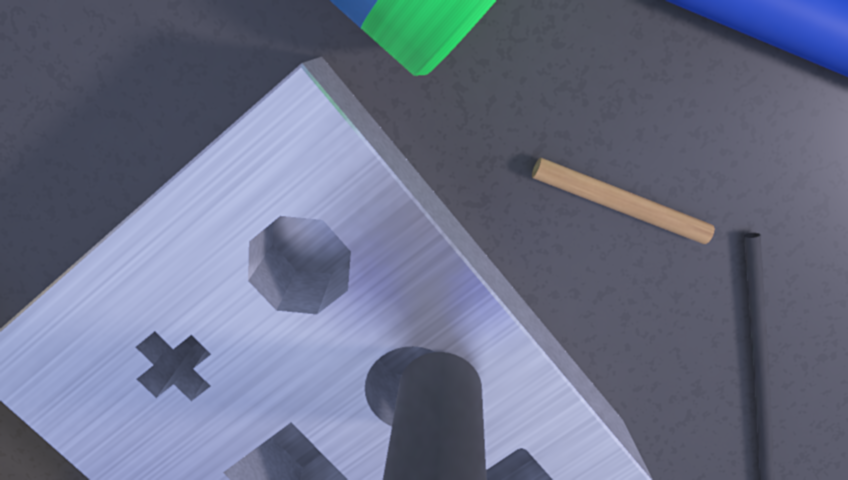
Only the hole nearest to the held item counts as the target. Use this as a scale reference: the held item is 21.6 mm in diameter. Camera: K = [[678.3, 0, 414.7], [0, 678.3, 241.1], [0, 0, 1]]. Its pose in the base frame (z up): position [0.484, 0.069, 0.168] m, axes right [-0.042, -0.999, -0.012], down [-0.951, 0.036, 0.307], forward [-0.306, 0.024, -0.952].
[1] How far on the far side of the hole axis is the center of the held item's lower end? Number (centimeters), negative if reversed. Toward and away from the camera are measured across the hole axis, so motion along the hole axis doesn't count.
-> -0.1

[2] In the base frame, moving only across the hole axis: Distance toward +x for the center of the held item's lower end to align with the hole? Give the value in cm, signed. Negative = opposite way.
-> 0.0

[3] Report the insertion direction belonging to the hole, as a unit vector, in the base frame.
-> [0.00, 0.00, -1.00]

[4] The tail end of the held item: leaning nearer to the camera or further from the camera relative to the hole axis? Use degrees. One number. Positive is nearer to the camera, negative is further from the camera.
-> -1

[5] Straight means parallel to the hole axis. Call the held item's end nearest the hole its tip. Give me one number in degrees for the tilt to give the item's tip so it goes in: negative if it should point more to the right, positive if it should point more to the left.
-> +3°

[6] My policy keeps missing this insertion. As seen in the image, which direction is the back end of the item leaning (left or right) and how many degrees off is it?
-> Left, 3 degrees

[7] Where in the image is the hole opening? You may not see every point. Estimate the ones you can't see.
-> (412, 389)

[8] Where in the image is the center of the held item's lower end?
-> (440, 389)

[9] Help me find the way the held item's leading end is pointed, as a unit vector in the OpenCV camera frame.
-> [0.07, -0.32, 0.95]

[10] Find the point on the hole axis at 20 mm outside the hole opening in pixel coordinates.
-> (411, 433)

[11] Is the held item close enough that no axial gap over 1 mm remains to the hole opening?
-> Yes

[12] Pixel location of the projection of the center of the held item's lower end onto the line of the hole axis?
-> (412, 391)

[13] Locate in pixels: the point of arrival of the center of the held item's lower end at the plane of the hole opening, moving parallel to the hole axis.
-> (440, 387)
